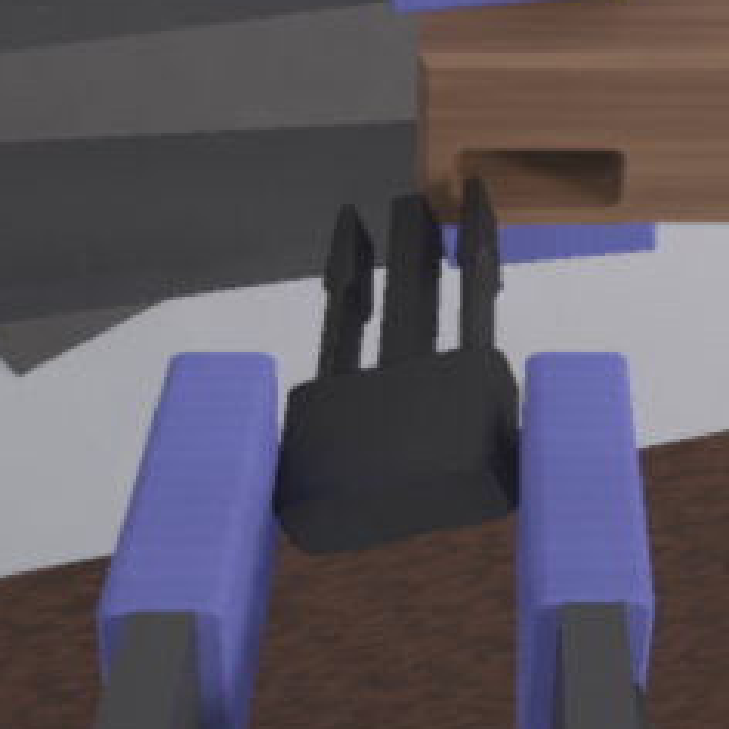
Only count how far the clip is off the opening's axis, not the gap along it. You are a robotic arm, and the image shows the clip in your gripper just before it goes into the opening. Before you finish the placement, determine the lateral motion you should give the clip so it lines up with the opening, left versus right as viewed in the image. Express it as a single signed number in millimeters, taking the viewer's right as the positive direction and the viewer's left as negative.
+14.0 mm
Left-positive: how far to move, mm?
-14.0 mm
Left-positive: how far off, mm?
14.0 mm
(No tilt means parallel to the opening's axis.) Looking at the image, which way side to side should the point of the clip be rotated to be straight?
Left
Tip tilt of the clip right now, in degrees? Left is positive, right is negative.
-2°
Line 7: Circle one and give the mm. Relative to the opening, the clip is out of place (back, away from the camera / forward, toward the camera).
Back, away from the camera, 3.6 mm
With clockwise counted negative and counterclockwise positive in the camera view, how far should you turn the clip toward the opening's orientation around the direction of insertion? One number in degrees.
-18°
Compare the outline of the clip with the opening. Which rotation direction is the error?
Counterclockwise
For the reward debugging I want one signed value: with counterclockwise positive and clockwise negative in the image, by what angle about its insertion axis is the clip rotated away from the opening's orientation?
18°
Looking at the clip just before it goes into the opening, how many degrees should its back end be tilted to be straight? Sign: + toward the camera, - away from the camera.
+4°
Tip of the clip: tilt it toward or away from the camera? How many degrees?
Away, 4°
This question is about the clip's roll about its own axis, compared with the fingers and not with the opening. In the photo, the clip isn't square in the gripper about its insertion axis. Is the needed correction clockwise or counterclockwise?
Clockwise
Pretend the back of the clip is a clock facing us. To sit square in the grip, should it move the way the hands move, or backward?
It should move the way the hands move, 18°.
